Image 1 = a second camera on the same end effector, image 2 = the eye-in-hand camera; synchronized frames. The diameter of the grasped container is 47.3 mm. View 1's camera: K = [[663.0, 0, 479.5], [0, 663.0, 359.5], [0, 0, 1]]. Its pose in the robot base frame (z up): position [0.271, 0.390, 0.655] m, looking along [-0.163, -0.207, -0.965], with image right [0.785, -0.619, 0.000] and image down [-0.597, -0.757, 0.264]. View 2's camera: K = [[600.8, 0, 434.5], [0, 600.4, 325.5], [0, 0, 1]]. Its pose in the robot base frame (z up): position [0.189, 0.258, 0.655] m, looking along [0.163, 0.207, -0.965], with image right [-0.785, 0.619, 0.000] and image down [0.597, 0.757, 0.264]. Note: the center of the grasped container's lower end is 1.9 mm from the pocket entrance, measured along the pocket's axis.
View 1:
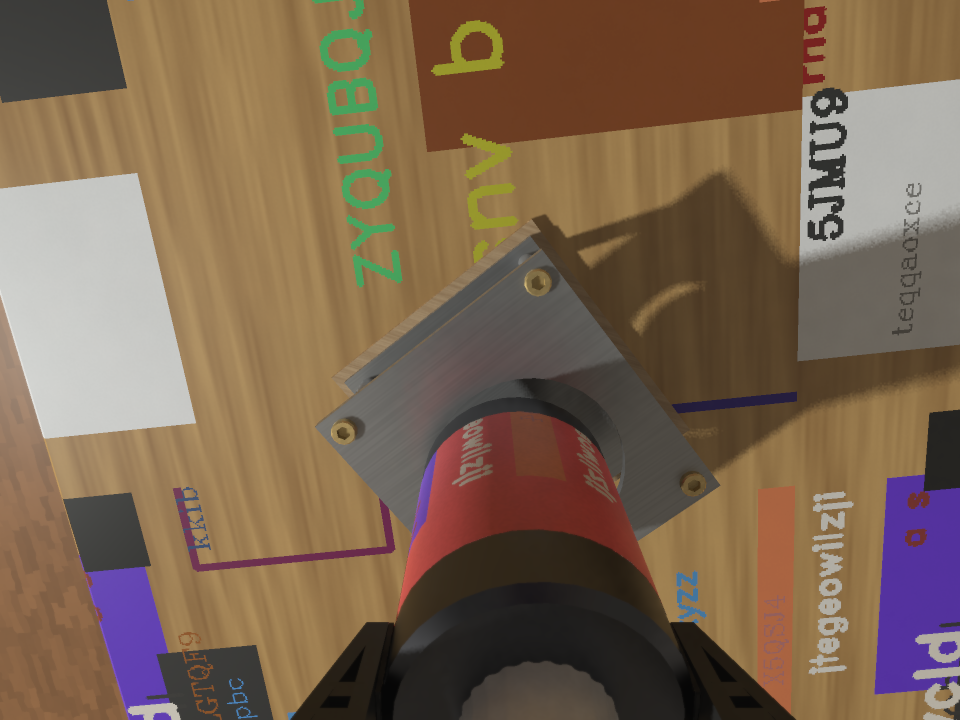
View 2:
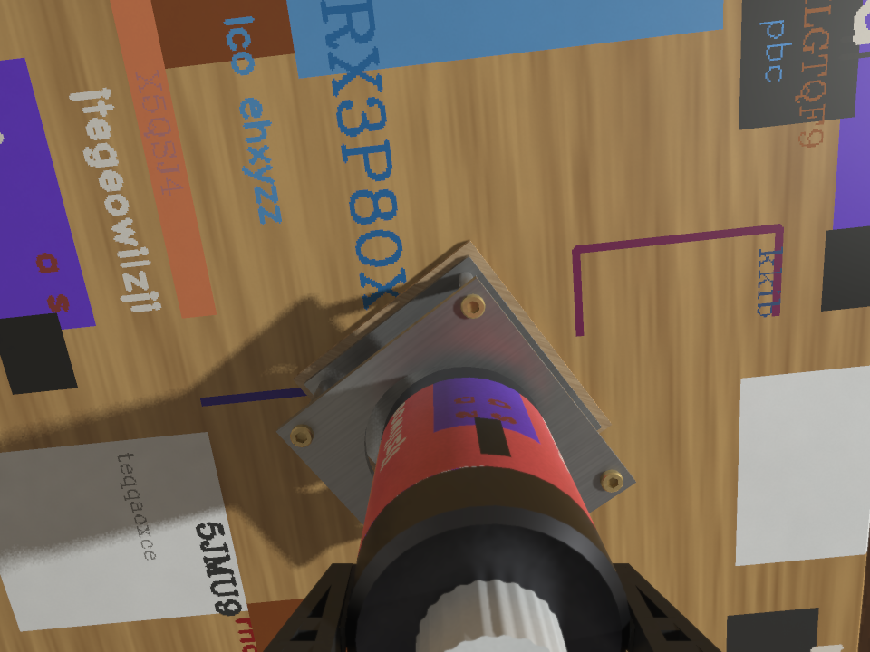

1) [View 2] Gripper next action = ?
Swing the grasped container's rear end 2° away from the viewer, pivoting on its leading end. Move the grasped container 4.2 mm to the left and 1.6 mm away from the viewer. Then push it straight in.
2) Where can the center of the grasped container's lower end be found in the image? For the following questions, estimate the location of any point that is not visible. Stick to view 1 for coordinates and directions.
(514, 479)
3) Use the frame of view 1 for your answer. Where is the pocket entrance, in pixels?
(529, 469)
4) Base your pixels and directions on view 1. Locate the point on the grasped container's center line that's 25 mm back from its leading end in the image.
(519, 531)
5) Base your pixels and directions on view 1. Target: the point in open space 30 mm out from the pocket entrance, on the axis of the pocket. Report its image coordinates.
(539, 527)
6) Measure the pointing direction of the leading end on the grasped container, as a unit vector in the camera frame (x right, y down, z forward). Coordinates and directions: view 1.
[0.00, -0.30, 0.95]
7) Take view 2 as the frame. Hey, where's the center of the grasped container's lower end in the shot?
(464, 442)
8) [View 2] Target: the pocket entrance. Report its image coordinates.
(449, 446)
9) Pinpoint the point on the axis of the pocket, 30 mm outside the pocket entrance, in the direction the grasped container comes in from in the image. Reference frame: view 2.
(452, 502)
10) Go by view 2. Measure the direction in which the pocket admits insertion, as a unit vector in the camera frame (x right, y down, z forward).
[0.00, -0.26, 0.96]
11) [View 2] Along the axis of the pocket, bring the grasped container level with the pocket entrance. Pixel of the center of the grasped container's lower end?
(463, 440)
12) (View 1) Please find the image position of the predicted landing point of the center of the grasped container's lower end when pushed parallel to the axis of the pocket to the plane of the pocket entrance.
(514, 476)
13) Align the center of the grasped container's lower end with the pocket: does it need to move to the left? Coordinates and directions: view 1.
no
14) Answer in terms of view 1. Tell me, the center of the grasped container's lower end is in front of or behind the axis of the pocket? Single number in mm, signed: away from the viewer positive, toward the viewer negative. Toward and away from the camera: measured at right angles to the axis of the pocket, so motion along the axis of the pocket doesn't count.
1.4
